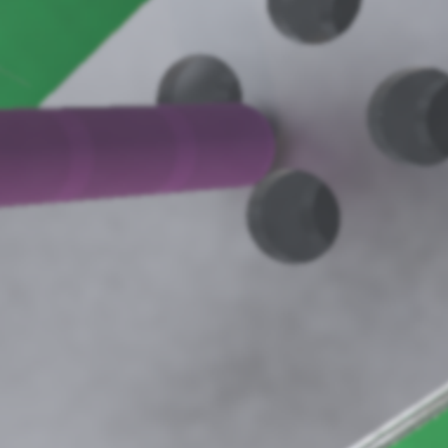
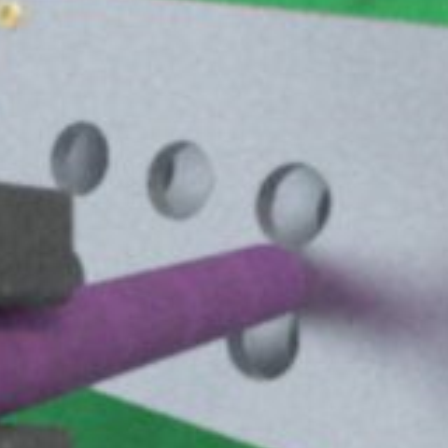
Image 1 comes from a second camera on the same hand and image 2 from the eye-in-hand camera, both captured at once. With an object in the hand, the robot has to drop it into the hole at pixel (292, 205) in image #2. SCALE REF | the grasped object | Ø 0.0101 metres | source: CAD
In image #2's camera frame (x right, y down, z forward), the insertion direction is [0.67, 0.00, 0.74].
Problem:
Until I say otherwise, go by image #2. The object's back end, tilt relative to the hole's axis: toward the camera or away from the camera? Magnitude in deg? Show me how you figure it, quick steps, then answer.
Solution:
Tip at (266, 281)
50 mm back along its center line: (79, 337)
If it were straight, that would be at (16, 267)
The difference has a component of 62.9 px toward the camera
At about 7.6 px/mm, that's 62.9 / 7.6 = 8.3 mm
Its back end leans asin(8.3 / 50) = 10° that way, so its tip points away from the camera
So: Toward, 10°
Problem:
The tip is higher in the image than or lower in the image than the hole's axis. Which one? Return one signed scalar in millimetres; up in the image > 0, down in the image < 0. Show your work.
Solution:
Tip at (266, 281), hole at (292, 205)
Gap along the axis ≈ 1.2 mm
Pushed straight in, it lands at (271, 281)
Its miss has a component of 78.4 px down in the image
Scale that way ≈ 7.72 px/mm
Offset = 78.4 / 7.72 = 10.2 mm
So: -10.2
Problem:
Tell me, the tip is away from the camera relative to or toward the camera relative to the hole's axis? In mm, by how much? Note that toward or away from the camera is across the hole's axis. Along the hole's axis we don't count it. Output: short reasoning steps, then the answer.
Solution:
Image #2: tip at (266, 281), hole at (292, 205)
Image #1: tip at (236, 145), hole at (292, 217)
Let g be the gap along the axis, d the offset away from image #2's camera, and s the offset downward in image #2
s ≈ 10.2 mm
In image #2 it looks 1.7 mm out along the axis: 0.5 g + 0.87 d - 0.05 s = 1.7
In image #1 it looks 5.1 mm out along the axis: 0.37 g - 0.72 d + 0.59 s = 5.1
Solving: g = 1.2 mm, d = 1.9 mm
So: Away, 1.9 mm
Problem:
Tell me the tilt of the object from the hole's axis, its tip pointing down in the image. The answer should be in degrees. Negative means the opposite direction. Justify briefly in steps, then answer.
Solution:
Tip at (266, 281)
50 mm back along its center line: (79, 337)
If it were straight, that would be at (16, 267)
The difference has a component of 60.4 px down in the image
At about 9.77 px/mm, that's 60.4 / 9.77 = 6.2 mm
Its back end leans asin(6.2 / 50) = 7° that way, so its tip points up in the image
So: -7
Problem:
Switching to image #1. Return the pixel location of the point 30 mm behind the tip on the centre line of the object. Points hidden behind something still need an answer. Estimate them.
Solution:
(64, 154)
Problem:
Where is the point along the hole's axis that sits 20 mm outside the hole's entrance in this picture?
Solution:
(218, 223)
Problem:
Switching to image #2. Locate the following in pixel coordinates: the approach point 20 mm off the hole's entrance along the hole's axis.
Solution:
(207, 193)
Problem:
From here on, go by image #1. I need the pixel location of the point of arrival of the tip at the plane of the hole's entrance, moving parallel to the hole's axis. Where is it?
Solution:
(241, 145)
